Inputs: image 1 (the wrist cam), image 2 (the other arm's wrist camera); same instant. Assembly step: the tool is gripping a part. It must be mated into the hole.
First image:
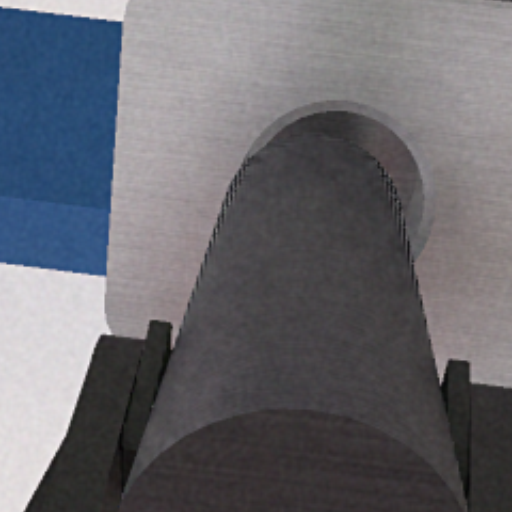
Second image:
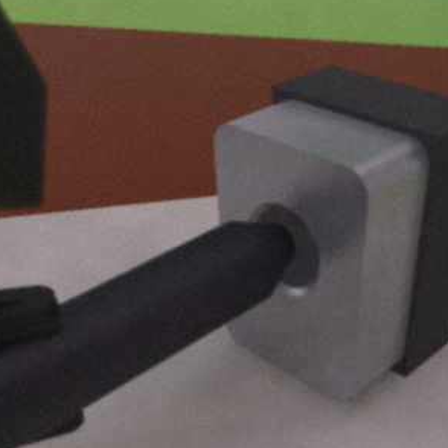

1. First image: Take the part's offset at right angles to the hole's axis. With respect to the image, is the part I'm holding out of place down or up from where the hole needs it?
up
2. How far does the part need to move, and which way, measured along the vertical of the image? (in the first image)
0.8 mm toward the bottom
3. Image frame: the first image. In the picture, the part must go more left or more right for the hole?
More right
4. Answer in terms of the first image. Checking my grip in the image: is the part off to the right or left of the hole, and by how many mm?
Left, 3.7 mm
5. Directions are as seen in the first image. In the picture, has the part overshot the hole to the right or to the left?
It has overshot to the left.
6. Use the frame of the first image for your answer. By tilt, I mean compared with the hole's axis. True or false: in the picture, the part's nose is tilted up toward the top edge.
True
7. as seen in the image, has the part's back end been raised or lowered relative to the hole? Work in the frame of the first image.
it's been lowered.
